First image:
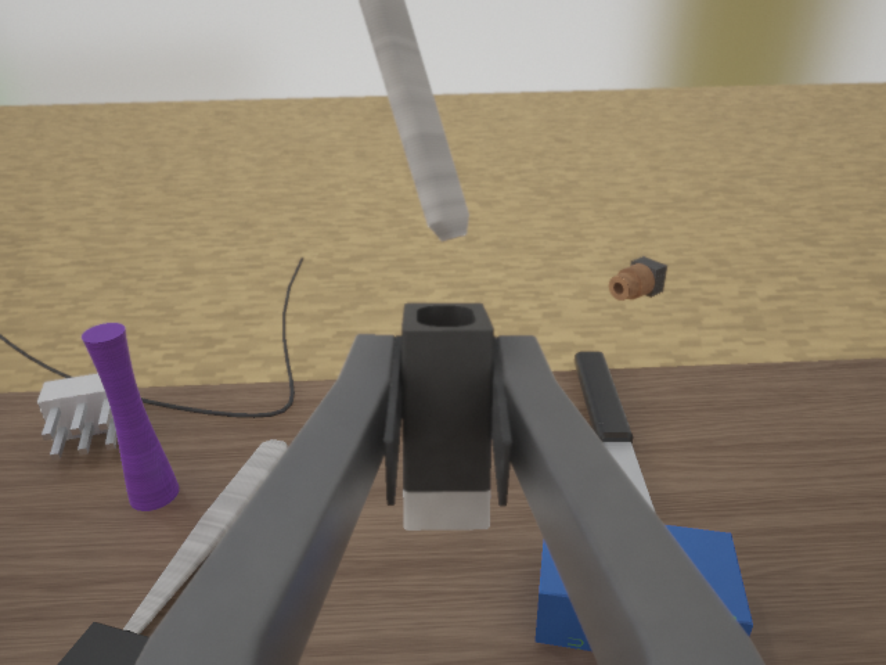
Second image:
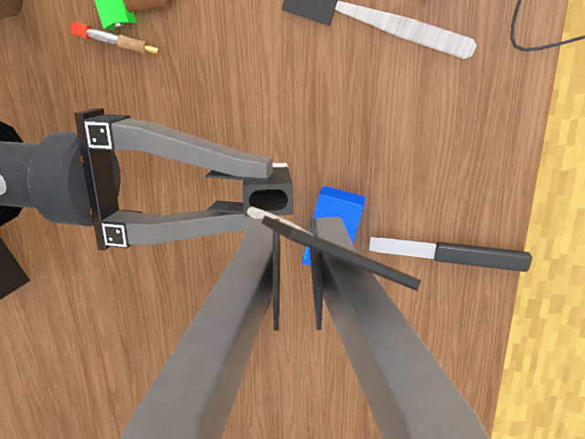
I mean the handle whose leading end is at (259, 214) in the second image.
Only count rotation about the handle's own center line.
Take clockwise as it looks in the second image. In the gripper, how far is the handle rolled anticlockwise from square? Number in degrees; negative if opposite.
-24

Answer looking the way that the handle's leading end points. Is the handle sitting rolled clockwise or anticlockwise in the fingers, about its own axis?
Clockwise

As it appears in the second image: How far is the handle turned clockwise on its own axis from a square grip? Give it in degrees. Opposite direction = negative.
24

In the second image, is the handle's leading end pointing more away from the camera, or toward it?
Away

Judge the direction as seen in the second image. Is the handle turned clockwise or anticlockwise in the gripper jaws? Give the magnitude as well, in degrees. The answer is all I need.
24 deg clockwise
